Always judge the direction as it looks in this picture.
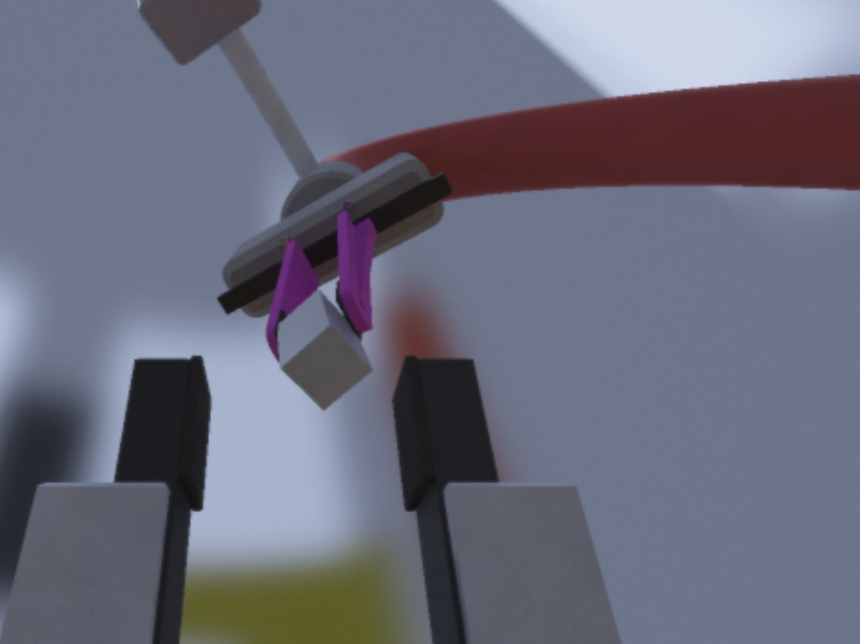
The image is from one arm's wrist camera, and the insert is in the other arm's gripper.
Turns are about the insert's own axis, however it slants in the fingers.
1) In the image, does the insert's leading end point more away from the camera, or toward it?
toward

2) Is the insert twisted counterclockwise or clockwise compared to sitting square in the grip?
counterclockwise
